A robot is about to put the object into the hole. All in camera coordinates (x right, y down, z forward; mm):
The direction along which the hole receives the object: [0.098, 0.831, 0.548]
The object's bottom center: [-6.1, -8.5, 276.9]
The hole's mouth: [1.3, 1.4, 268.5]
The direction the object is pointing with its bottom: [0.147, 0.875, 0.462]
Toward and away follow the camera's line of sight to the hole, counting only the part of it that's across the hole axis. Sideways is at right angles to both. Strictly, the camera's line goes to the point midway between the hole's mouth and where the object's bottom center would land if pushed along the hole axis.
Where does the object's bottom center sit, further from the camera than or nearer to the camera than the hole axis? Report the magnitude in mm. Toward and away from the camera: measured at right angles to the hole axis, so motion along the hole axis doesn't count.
Further, 12.9 mm
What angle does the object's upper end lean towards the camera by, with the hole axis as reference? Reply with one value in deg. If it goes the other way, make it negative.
-6
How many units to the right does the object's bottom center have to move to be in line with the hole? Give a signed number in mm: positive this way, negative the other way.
6.1
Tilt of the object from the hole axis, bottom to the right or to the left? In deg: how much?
Right, 2 degrees
